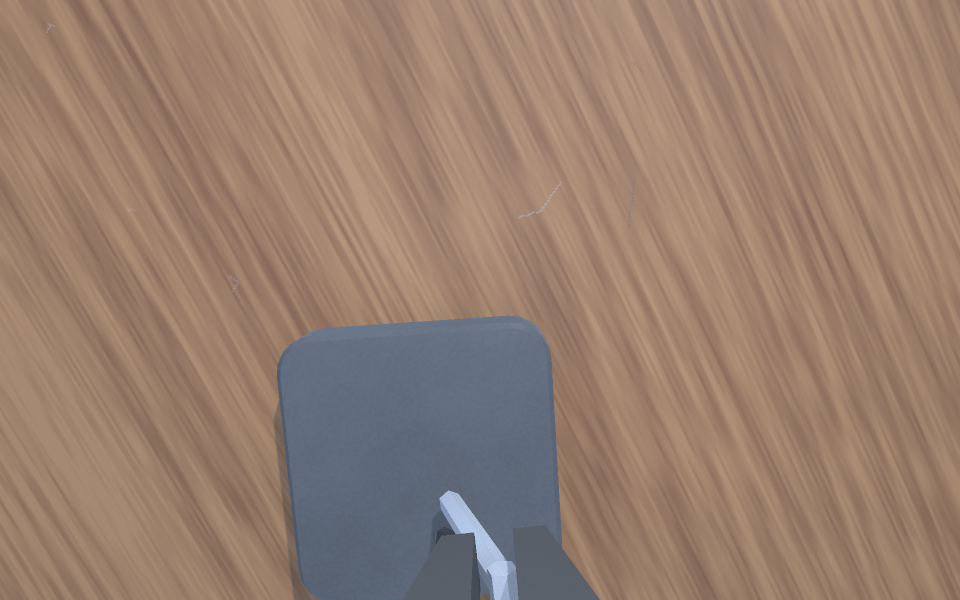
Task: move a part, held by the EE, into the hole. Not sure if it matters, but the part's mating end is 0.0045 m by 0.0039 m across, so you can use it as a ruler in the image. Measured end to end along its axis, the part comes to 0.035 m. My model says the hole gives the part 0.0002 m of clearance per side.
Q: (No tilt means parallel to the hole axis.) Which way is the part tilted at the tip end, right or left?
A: Left

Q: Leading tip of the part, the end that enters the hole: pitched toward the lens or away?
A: Away

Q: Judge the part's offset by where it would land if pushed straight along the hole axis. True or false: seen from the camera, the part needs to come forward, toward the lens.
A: False
